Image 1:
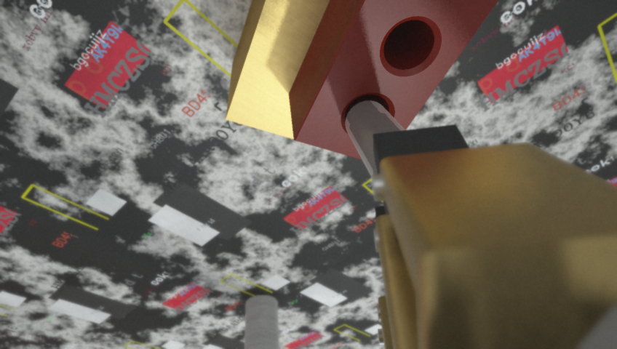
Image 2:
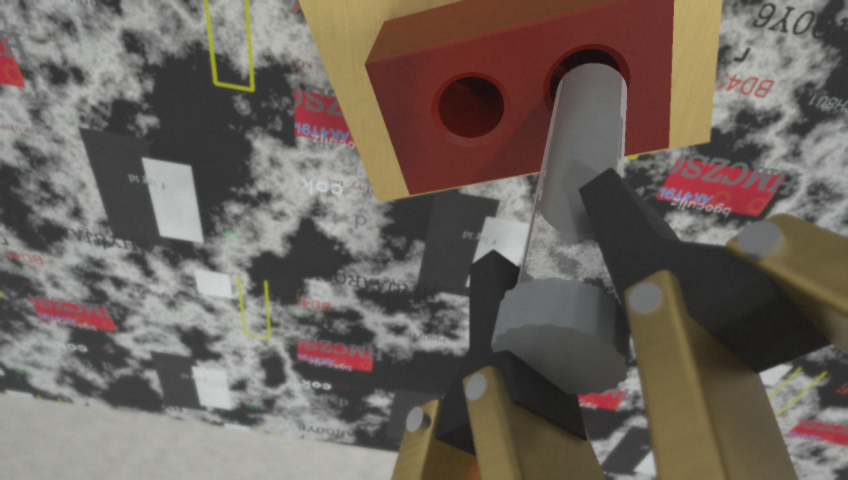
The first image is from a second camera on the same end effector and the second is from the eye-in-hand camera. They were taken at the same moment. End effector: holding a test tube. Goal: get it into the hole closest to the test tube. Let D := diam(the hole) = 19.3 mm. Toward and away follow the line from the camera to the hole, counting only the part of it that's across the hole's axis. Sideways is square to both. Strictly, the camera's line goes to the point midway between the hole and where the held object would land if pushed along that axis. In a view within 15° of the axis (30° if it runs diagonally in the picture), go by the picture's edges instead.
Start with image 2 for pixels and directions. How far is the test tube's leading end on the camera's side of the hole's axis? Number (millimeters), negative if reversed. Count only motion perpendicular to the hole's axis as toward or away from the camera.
-1.1
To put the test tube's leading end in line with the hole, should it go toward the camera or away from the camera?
Toward
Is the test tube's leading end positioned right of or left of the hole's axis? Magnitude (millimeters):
0.7 mm right
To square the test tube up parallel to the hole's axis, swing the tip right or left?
Left
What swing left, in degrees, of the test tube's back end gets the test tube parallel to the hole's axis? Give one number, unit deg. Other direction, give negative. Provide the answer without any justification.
-15
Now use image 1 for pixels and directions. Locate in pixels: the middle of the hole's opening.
(367, 116)
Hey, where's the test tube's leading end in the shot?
(366, 121)
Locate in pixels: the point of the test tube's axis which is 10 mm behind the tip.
(372, 129)
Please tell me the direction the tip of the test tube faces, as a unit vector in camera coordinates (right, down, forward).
[-0.10, -0.46, 0.89]
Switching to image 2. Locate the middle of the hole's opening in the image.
(585, 86)
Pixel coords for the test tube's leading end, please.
(591, 92)
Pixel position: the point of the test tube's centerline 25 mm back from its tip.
(584, 148)
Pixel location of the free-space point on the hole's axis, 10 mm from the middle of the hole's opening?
(592, 102)
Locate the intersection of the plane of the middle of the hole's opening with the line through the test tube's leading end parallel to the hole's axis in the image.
(589, 88)
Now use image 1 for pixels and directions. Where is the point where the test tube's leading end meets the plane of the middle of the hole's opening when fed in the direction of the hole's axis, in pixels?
(364, 118)
